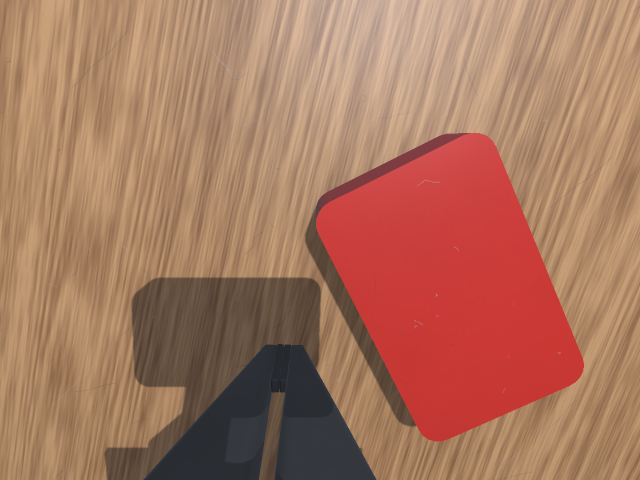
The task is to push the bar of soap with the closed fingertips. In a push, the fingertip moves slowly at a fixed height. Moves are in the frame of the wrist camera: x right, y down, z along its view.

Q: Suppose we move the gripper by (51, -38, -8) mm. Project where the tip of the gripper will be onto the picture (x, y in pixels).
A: (427, 246)

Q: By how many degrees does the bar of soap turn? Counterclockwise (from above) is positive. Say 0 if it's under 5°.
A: -29
